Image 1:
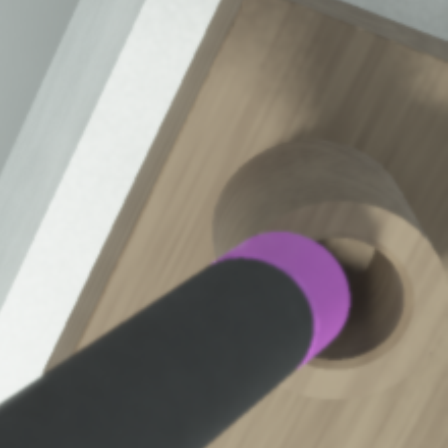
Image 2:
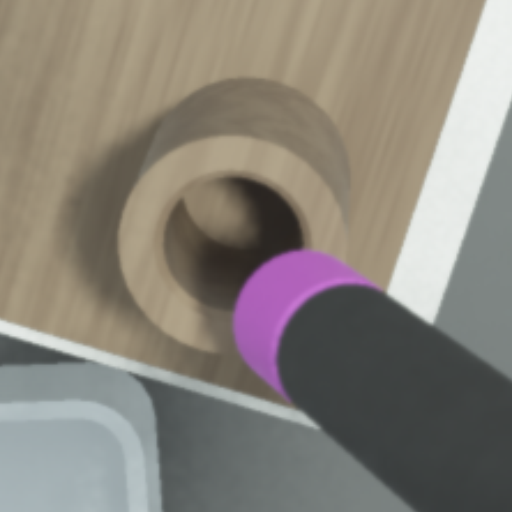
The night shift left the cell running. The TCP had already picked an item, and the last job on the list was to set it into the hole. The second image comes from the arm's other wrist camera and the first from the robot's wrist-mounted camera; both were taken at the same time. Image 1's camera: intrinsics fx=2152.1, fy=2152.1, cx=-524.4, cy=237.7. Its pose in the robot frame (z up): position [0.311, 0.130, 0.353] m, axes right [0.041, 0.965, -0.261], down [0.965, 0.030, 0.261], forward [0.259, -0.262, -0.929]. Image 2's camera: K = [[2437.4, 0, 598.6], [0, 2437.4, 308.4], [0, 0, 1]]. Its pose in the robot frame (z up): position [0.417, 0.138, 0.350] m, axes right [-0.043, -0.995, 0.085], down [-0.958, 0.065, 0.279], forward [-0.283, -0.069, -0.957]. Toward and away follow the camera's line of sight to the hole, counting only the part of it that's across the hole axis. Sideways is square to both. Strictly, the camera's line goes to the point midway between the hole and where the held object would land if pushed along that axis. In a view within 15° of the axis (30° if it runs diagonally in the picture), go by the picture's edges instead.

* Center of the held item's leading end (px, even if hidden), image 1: [286, 291]
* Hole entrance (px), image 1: [336, 301]
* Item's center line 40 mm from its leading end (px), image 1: [111, 422]
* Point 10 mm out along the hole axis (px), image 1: [349, 336]
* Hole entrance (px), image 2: [233, 246]
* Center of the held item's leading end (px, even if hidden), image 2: [296, 314]
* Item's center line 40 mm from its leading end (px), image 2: [509, 481]
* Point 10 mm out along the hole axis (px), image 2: [225, 280]
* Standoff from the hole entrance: 9 mm
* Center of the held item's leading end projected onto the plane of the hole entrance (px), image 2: [300, 283]
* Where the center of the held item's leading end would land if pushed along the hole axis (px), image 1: [277, 262]

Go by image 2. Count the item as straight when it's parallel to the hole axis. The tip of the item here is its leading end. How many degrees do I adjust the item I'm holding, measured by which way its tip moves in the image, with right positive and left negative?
21°

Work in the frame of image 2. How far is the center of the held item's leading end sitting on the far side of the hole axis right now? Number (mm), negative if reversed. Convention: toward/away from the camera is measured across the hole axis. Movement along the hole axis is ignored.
2

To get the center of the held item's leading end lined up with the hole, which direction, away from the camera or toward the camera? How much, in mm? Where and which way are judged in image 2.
Toward, 2 mm

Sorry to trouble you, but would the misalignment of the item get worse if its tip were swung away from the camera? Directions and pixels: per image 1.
Yes

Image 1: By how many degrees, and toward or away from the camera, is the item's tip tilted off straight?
9 degrees, away from the camera.
